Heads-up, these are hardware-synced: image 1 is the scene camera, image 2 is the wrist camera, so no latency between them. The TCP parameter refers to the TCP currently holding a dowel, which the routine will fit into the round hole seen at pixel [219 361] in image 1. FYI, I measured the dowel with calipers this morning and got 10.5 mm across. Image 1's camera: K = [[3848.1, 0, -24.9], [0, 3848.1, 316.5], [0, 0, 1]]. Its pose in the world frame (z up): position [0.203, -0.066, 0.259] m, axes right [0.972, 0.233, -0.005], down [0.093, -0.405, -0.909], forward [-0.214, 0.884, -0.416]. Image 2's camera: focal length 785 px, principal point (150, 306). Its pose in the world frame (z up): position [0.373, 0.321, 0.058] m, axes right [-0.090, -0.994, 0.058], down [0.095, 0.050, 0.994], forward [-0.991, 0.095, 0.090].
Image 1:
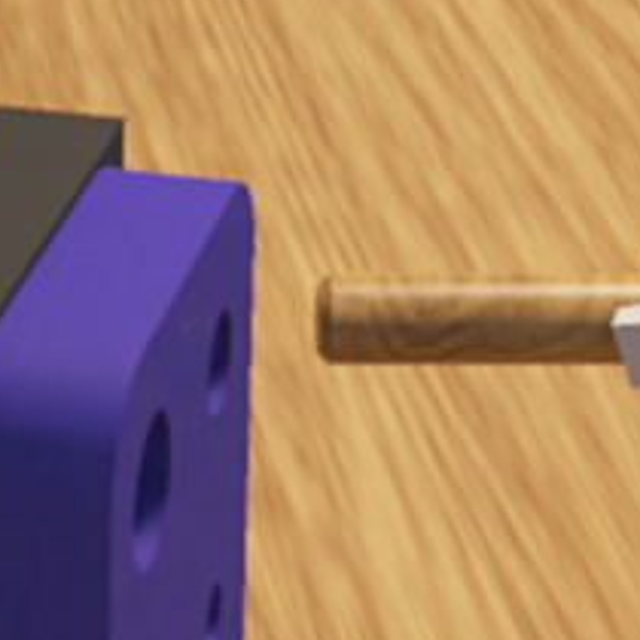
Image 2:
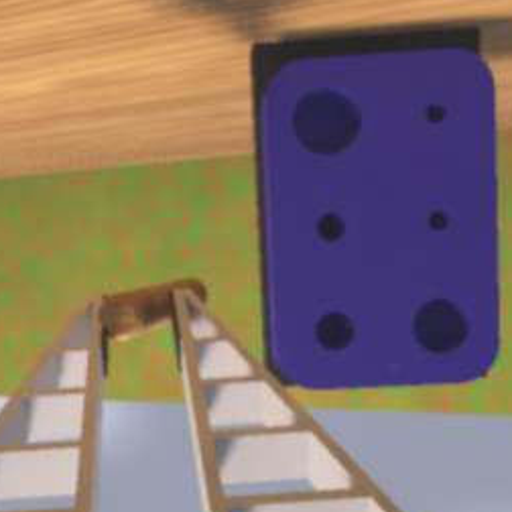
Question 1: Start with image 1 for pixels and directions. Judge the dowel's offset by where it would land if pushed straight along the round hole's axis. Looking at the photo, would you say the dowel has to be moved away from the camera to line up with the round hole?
No

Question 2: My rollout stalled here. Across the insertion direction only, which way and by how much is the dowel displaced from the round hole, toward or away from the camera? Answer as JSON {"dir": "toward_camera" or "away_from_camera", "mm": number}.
{"dir": "away_from_camera", "mm": 42.8}

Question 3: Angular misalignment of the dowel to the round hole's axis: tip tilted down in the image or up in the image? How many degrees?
6 degrees down

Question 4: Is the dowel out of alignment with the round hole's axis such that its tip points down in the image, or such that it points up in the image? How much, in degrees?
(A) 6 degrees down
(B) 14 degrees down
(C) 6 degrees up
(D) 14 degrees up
A

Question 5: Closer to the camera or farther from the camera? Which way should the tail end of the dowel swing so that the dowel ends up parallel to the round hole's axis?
closer

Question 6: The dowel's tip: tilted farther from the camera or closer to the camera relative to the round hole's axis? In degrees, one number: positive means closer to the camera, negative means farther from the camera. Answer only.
15
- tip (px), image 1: (317, 319)
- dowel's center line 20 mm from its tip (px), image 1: (492, 319)
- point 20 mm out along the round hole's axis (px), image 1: (411, 383)
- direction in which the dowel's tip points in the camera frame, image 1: [-1.00, 0.00, 0.00]
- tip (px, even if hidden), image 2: (191, 295)
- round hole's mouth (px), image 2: (335, 331)
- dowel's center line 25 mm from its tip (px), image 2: (164, 303)
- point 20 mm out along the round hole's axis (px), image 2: (348, 340)
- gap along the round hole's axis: 2.6 mm
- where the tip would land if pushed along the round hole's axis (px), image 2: (191, 294)
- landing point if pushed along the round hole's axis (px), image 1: (294, 316)
